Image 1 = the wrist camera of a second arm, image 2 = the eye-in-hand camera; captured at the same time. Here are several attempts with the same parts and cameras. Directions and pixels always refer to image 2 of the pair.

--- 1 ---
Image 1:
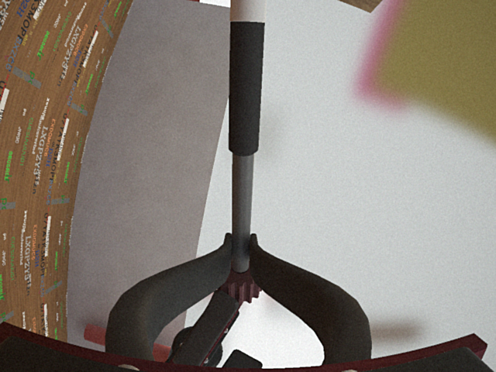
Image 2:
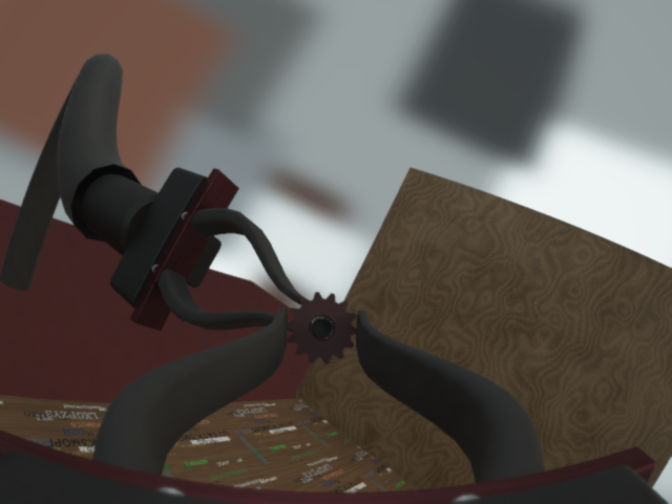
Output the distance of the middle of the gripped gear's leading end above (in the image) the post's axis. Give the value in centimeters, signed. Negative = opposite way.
0.0
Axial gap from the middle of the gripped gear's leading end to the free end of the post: 0.0 cm

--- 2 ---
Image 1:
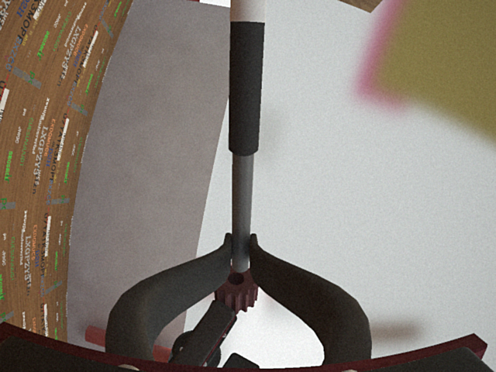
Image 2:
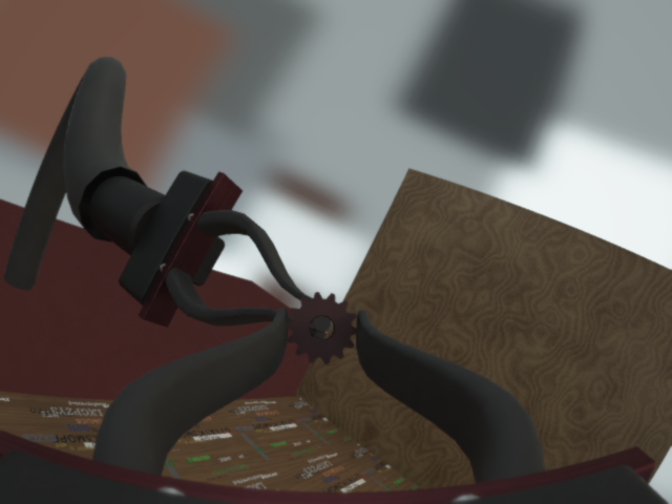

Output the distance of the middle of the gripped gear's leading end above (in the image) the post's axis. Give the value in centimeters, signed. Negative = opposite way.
-0.2
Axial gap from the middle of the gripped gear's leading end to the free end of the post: 1.1 cm
